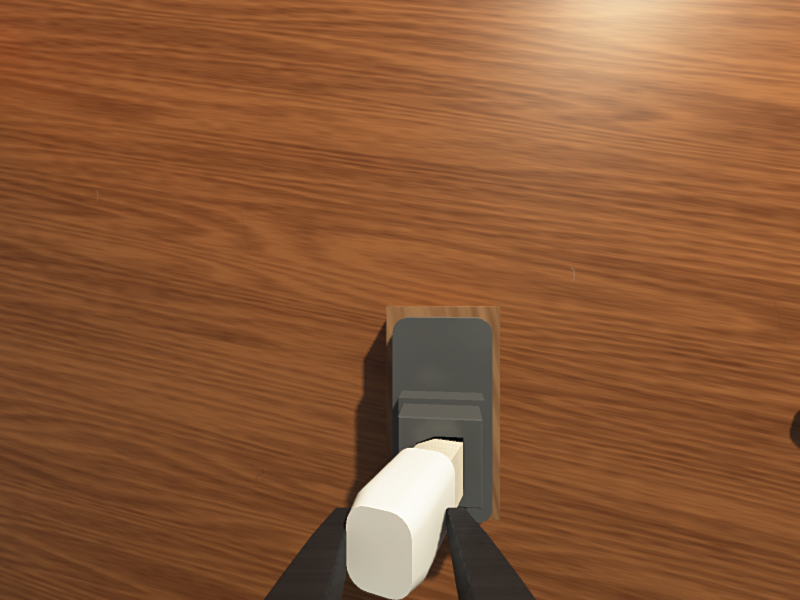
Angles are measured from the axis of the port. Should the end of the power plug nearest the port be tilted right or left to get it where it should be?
left
